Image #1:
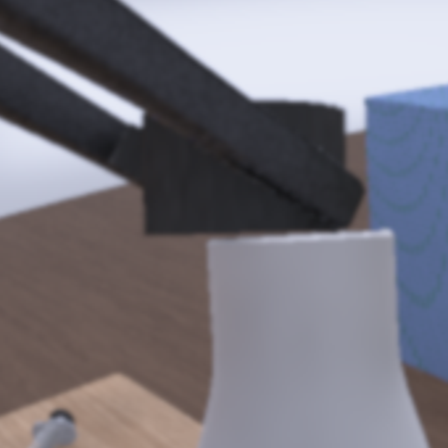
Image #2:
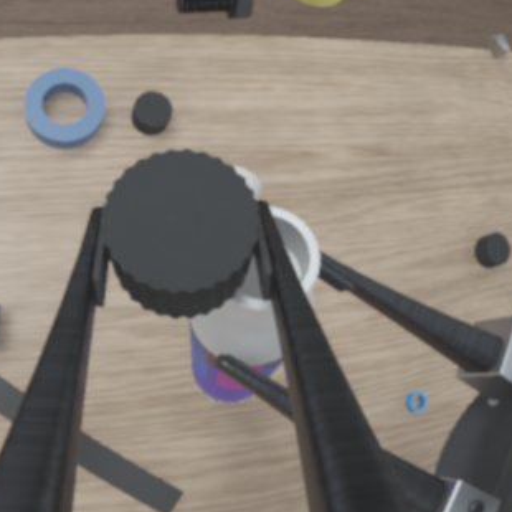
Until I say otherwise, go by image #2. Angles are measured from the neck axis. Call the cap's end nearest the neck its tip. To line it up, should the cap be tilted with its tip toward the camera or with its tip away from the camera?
Tilt it 2° with its tip away from the camera.
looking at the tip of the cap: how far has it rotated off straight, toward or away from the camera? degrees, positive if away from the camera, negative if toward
-2°
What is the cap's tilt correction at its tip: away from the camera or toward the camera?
The tip needs 2° away from the camera.
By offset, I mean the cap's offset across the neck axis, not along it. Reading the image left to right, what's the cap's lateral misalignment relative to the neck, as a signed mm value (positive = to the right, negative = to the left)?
-14.2 mm
